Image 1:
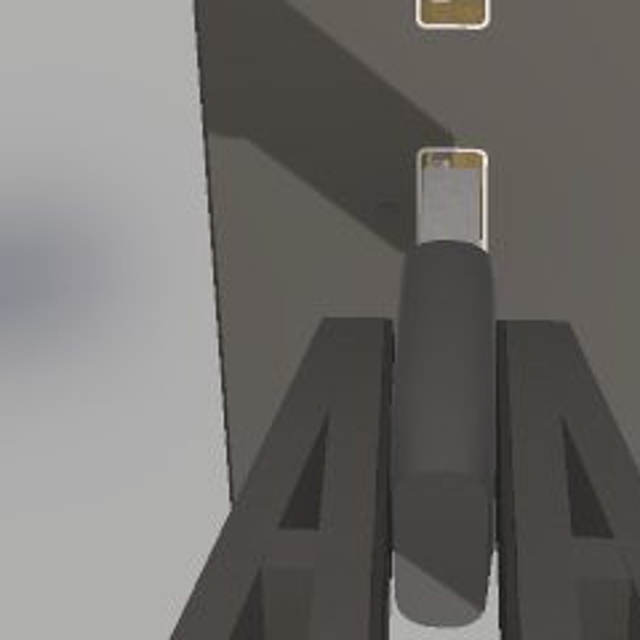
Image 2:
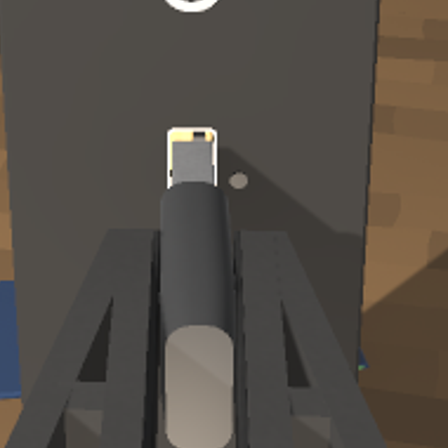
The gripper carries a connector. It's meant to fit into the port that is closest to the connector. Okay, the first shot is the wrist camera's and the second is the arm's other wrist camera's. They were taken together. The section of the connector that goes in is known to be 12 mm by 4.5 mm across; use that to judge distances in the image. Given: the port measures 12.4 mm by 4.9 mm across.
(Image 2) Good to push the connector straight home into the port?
Yes. It's lined up and straight, so slide it straight in.
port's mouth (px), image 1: (451, 214)
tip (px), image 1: (451, 226)
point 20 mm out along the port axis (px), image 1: (446, 381)
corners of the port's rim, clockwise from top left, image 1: (421, 151), (483, 152), (481, 275), (421, 274)
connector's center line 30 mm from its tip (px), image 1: (442, 497)
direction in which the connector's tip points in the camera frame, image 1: [0.11, -0.51, 0.85]
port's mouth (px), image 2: (192, 178)
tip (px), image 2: (192, 185)
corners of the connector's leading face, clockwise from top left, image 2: (171, 139), (212, 139), (211, 231), (172, 231)
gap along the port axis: 1.6 mm
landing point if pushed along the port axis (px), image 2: (191, 178)
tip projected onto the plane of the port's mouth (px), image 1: (452, 214)

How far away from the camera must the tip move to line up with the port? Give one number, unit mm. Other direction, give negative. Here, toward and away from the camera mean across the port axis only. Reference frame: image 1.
0.0
